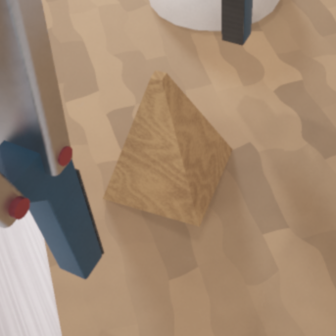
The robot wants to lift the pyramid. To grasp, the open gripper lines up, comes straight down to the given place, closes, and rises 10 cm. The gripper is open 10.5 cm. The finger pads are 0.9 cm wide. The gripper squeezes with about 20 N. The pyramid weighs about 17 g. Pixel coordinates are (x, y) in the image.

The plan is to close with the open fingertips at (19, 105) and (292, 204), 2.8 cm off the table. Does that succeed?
No
